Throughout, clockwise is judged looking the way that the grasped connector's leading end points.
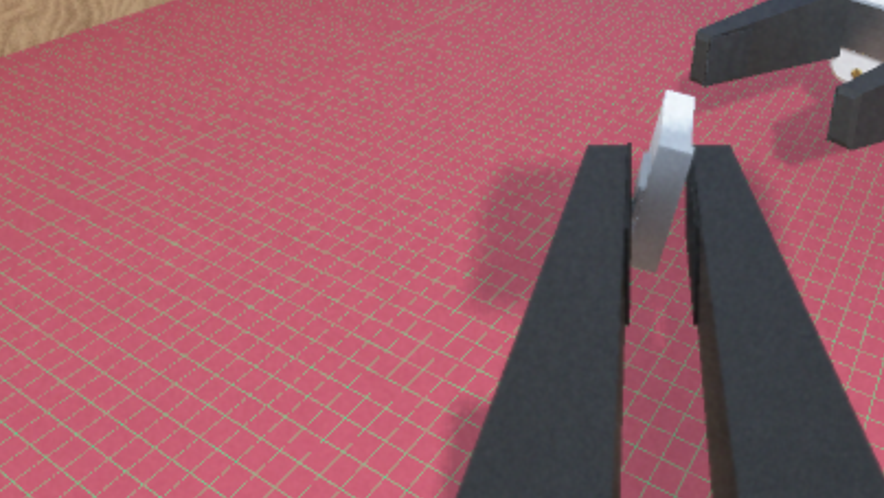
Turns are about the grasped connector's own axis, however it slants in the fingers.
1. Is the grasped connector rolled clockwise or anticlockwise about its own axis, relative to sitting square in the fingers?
clockwise
